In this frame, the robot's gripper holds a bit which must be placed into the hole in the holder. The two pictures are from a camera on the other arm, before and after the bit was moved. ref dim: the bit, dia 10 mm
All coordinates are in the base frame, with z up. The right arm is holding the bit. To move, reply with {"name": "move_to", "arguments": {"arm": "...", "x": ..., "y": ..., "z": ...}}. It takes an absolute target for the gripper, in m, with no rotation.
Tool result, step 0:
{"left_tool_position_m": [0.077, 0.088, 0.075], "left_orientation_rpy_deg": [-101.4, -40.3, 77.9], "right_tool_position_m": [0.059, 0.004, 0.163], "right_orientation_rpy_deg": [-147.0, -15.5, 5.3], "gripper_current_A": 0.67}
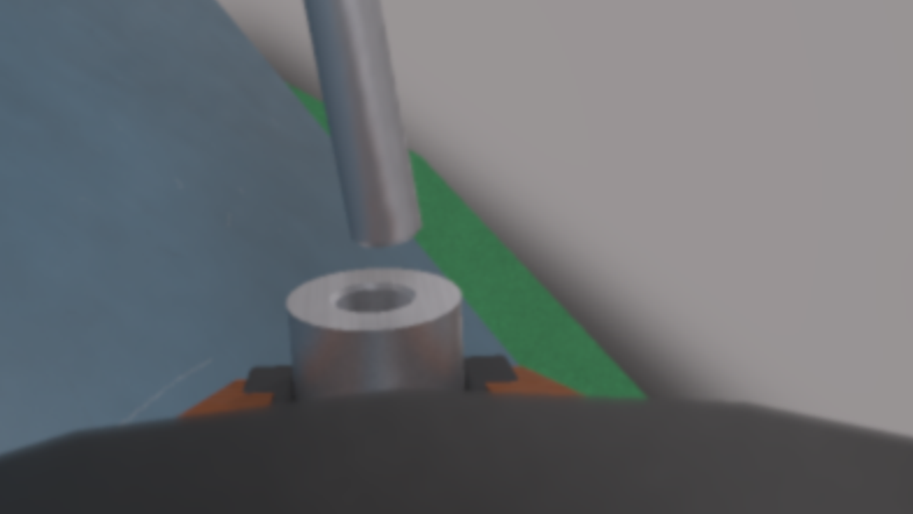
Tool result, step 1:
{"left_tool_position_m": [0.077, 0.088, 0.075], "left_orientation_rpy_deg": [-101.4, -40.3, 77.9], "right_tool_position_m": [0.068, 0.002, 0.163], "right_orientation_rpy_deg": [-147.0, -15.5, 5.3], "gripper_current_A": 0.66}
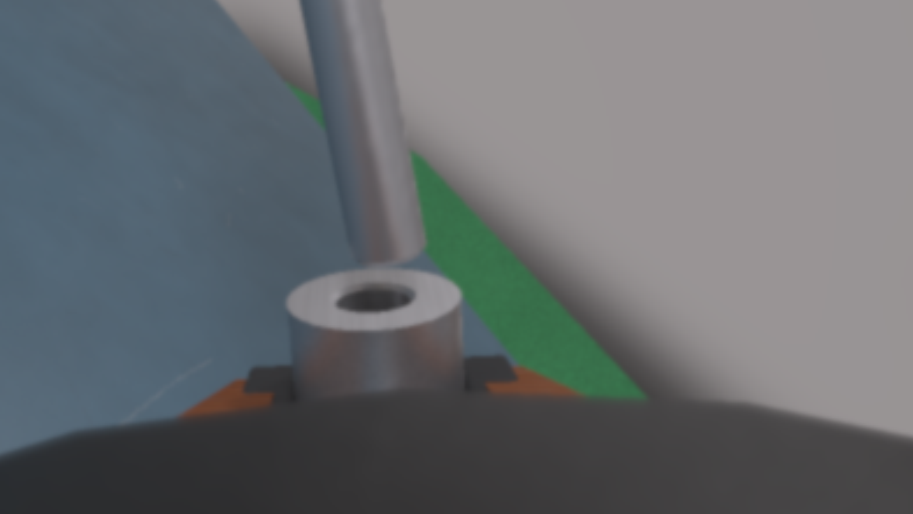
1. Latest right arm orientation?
[-147.0, -15.5, 5.3]
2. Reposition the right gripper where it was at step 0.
{"name": "move_to", "arguments": {"arm": "right", "x": 0.059, "y": 0.004, "z": 0.163}}
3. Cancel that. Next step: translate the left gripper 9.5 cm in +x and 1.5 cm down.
{"name": "move_to", "arguments": {"arm": "left", "x": 0.172, "y": 0.088, "z": 0.060}}
